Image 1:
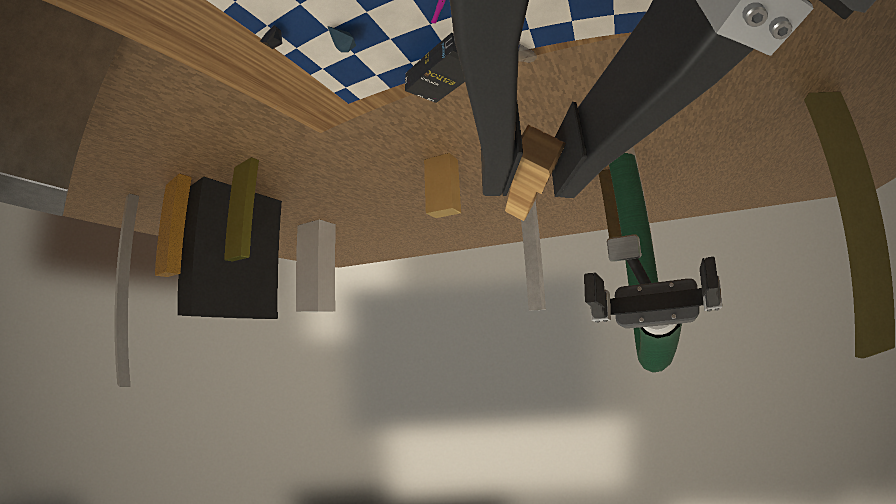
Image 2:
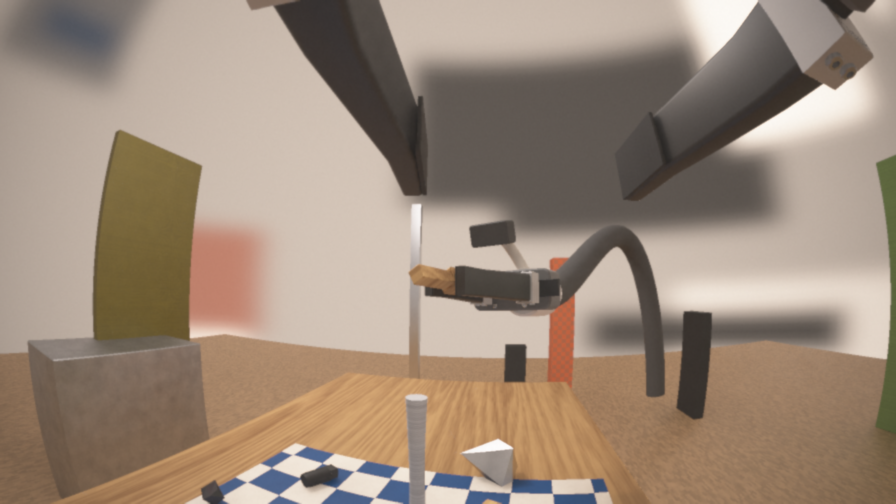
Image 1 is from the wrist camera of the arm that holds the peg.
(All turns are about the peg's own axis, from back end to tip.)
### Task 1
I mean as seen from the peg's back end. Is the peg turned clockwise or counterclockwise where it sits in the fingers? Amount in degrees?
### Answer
clockwise, 30.4 deg

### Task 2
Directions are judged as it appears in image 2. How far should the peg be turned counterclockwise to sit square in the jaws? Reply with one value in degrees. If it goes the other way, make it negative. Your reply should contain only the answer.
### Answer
-30.4

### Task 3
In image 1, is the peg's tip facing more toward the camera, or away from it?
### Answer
away

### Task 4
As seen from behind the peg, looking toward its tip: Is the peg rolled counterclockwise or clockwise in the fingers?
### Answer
clockwise
